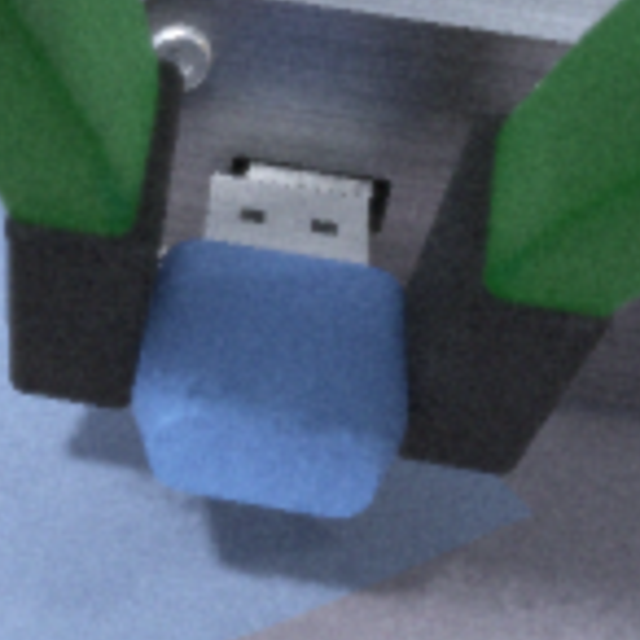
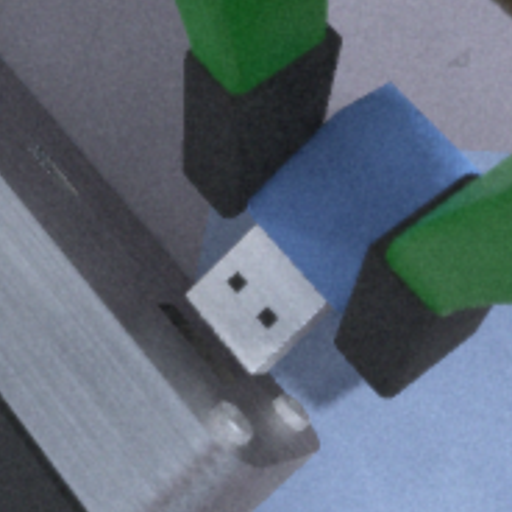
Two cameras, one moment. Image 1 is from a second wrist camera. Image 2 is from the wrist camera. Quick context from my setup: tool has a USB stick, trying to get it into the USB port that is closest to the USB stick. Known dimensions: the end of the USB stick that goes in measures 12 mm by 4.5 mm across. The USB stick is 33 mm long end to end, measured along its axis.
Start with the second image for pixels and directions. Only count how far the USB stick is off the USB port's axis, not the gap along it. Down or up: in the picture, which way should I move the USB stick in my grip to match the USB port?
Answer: up
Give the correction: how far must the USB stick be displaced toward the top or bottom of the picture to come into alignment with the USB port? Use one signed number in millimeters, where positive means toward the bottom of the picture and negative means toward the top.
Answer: -1.5 mm
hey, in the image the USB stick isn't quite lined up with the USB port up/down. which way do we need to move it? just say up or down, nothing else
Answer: up
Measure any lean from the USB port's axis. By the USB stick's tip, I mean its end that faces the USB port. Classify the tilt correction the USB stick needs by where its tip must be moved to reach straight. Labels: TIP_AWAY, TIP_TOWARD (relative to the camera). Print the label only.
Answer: TIP_AWAY
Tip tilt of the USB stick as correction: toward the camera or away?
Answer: As correction, the tip should be tilted 2° away from the camera.
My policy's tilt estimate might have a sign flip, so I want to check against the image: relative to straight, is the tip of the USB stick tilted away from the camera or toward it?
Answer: The tip is tilted toward the camera.
